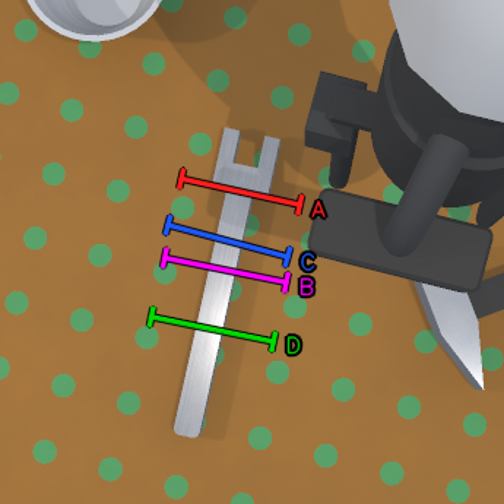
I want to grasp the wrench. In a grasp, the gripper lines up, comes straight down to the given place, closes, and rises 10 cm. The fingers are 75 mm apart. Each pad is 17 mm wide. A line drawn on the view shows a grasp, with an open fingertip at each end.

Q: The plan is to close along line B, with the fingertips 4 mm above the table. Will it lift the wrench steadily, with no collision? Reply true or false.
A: true
